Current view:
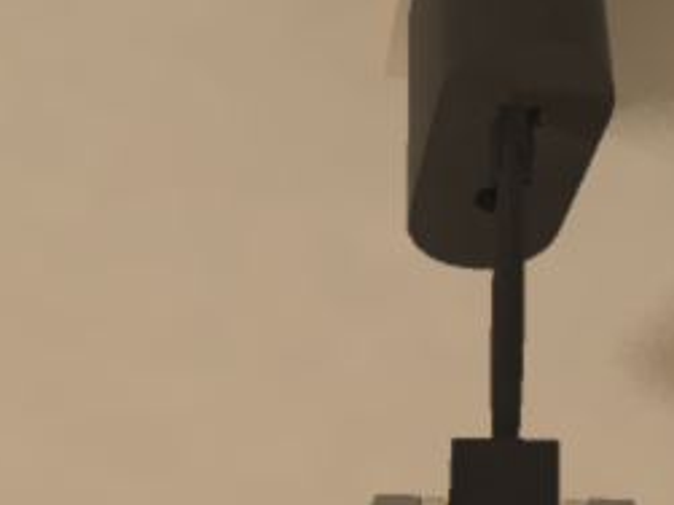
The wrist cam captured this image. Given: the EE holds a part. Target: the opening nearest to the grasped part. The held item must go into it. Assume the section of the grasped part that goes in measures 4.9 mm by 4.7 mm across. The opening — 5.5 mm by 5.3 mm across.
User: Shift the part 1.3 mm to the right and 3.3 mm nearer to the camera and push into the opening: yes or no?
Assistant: No. That move goes the wrong way. Tilt the part's rear end 3.2° to the right, pivoting on its tip. Twist it 12.8° clockwise, as seen from its rear end. Move the part 1.3 mm to the right and 3.3 mm further from the camera. Then push it straight in.
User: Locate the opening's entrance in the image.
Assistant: (524, 119)
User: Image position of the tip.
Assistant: (511, 116)
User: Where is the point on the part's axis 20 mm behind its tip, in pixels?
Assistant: (508, 263)
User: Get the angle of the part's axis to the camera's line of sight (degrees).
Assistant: 46.6
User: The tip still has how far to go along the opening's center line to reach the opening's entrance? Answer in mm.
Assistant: 2.5 mm
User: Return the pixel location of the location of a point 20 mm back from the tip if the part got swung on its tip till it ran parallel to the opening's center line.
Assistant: (519, 265)
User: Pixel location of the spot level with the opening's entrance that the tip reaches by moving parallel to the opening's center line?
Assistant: (510, 99)
